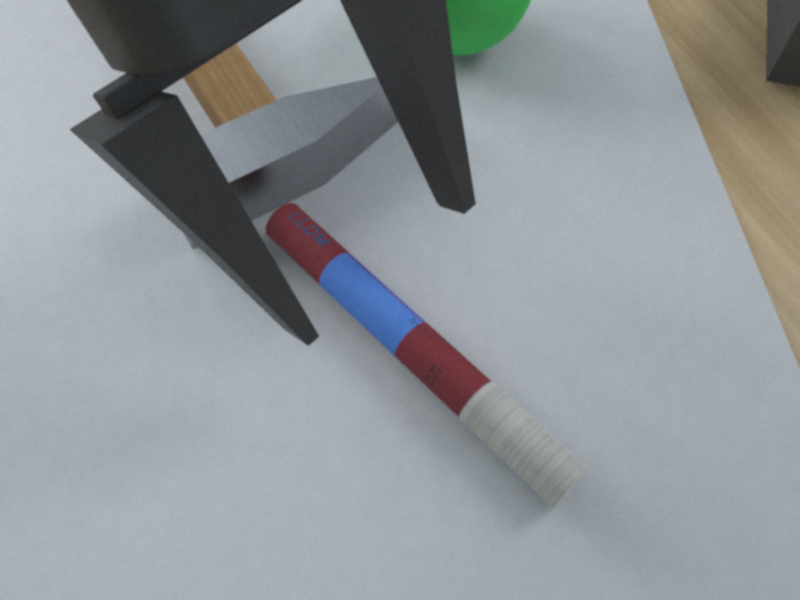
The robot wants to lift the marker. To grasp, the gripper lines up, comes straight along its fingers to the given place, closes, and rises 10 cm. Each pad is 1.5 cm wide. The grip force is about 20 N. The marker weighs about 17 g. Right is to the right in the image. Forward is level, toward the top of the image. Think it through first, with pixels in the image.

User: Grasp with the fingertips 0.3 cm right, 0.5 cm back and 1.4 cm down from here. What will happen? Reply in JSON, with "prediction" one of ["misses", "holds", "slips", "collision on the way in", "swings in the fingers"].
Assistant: Open fingertips: [323, 364] and [460, 246]
Their height above the table: 2.0 cm
Way in: clear.
Between the pads: nothing. They close 0.1 cm short of it.
Answer: {"prediction": "misses"}
